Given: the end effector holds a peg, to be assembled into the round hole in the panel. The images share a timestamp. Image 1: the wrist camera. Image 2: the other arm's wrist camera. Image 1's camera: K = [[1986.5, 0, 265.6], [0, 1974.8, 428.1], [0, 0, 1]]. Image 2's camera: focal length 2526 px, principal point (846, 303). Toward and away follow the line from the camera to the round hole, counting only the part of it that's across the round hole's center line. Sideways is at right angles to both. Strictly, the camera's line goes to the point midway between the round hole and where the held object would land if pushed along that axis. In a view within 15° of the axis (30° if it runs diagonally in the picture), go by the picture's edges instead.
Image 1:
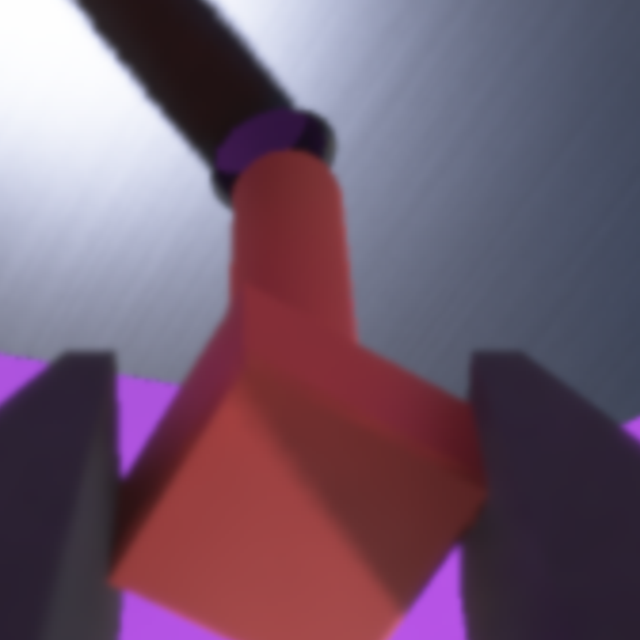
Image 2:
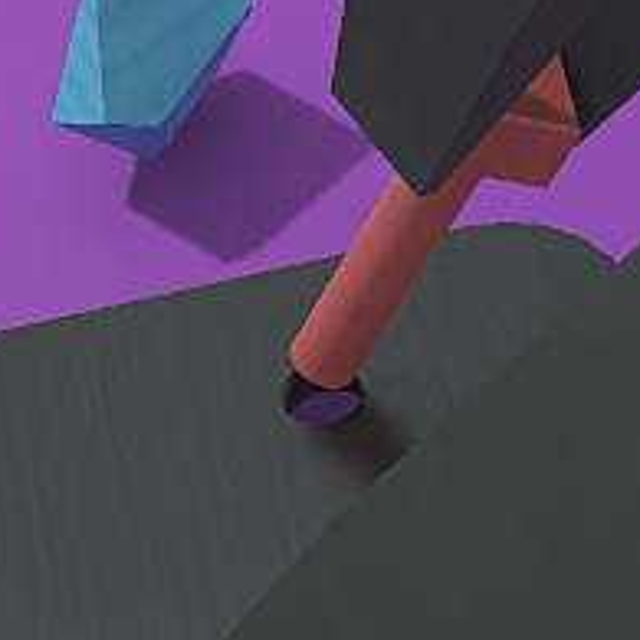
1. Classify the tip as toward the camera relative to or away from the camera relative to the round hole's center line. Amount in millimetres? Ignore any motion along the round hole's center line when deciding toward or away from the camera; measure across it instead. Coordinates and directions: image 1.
0.4 mm toward
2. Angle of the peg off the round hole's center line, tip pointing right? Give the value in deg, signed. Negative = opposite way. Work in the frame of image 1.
9
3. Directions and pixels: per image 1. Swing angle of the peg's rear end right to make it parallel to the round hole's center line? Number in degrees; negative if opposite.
9
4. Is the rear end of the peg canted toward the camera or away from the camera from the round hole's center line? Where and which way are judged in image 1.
Toward
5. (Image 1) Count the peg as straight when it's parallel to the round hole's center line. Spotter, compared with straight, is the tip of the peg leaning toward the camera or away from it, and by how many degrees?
Away from the camera, 29°
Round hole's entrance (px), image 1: (273, 162)
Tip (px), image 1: (287, 203)
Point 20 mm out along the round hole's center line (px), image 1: (378, 341)
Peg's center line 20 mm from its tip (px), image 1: (290, 308)
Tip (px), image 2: (323, 360)
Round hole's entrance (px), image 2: (324, 391)
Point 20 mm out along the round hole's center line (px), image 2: (298, 269)
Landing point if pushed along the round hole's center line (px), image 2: (329, 388)
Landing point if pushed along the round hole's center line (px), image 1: (264, 163)
